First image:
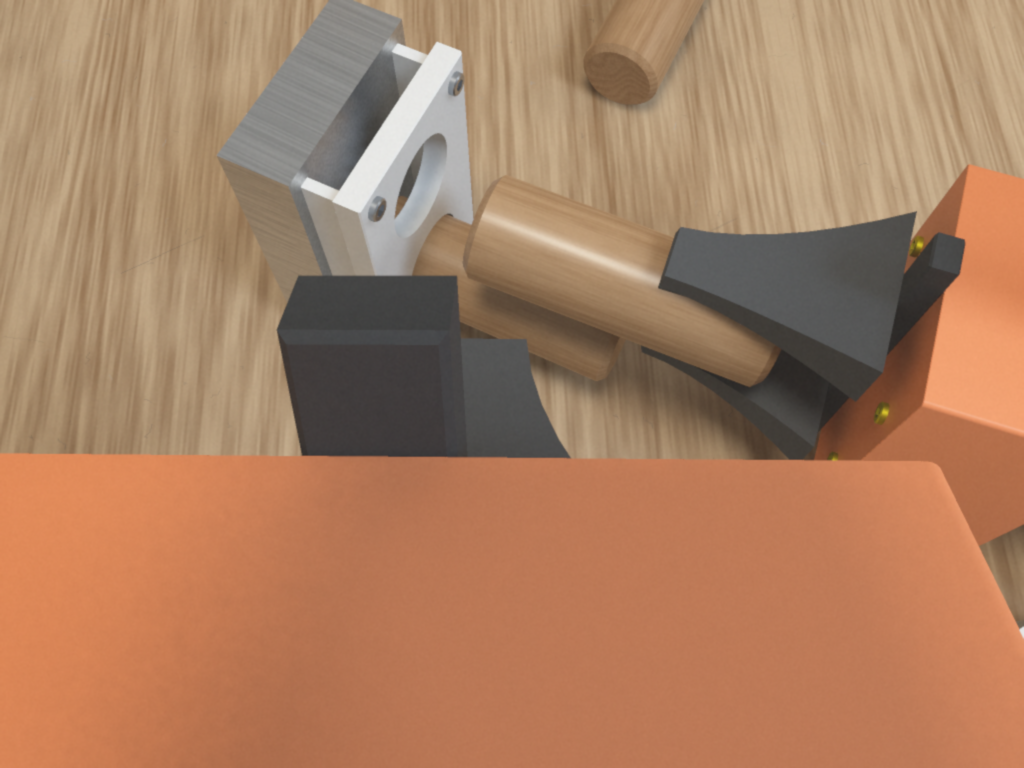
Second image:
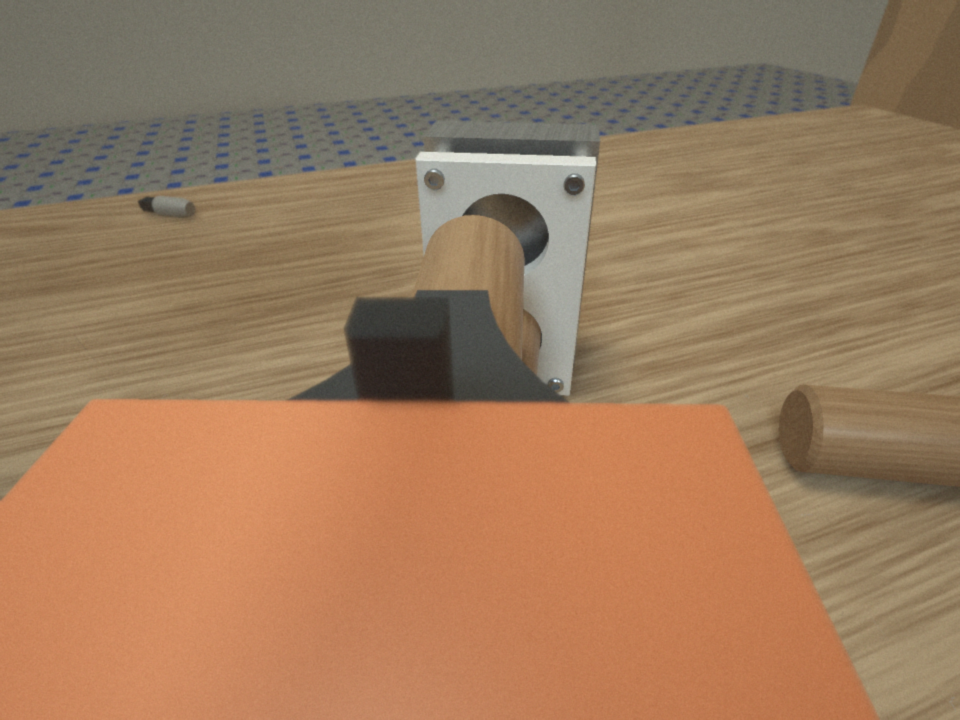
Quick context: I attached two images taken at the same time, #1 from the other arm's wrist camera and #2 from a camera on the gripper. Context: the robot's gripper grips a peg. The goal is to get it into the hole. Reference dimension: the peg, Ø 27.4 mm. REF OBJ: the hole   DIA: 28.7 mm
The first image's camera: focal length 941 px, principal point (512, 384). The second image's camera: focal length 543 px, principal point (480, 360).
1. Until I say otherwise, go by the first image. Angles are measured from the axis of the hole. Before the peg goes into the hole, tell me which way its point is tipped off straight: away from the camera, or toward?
Toward
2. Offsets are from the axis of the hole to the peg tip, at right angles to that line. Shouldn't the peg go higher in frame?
Yes
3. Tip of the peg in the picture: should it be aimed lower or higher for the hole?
higher
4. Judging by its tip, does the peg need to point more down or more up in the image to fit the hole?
up
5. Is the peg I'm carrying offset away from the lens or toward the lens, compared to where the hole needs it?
It's offset toward the lens.
